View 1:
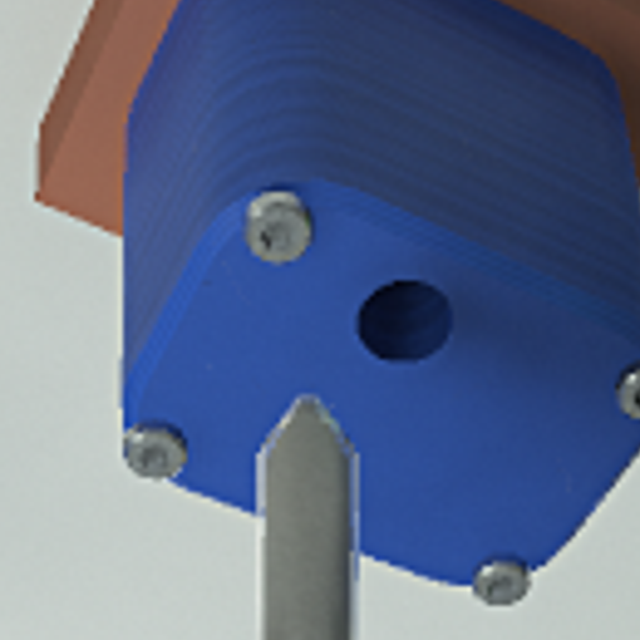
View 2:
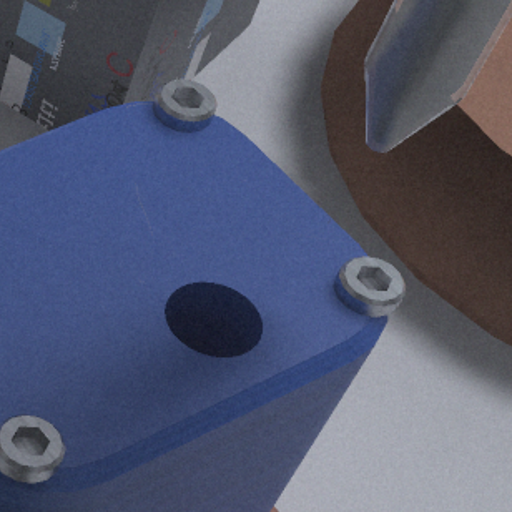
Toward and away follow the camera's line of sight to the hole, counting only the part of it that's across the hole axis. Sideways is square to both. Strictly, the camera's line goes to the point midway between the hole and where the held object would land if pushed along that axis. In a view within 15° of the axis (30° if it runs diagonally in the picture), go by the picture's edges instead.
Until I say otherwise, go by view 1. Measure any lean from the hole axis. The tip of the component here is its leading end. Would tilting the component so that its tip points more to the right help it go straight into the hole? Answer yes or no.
no
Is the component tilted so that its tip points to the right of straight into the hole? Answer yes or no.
yes
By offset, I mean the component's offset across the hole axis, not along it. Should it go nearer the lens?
No
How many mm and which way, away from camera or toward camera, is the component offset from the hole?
6.5 mm toward the camera.
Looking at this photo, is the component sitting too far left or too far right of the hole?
It's sitting too far left.
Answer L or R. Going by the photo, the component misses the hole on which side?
L
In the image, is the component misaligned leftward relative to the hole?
Yes
